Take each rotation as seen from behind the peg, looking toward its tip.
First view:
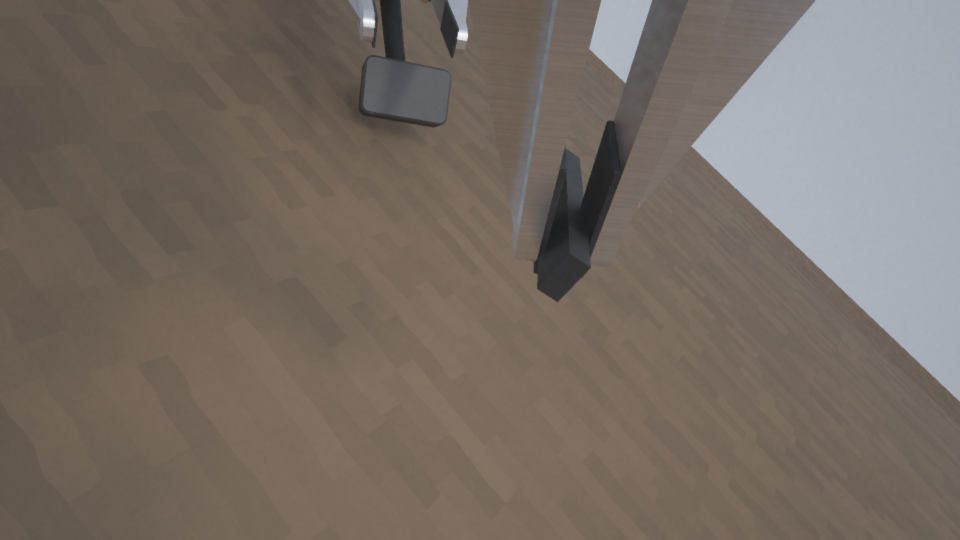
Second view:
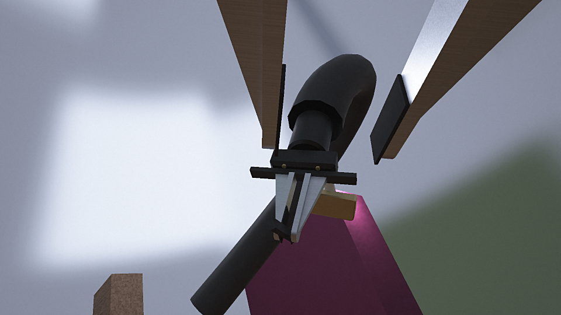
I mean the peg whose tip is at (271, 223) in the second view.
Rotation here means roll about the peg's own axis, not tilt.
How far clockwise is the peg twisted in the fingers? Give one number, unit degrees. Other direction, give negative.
29
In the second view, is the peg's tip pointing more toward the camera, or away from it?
Toward
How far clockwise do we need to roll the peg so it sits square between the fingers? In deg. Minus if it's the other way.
-29
